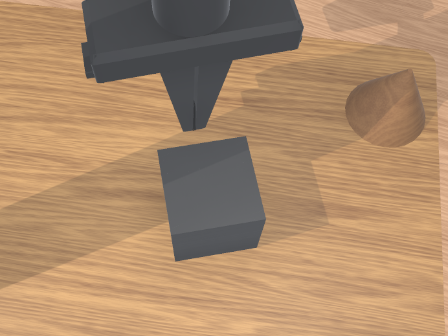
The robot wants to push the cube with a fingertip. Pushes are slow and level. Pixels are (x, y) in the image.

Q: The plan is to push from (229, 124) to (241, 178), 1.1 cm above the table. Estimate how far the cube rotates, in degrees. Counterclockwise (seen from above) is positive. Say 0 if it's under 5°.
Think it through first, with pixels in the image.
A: In the image, it goes mostly down.
The center of mass is at (209, 201). Projected to the push's height, it's at (208, 210).
The push's line passes right of the center of mass.
Pushing down, right of the center of mass, turns it clockwise.
Answer: -12
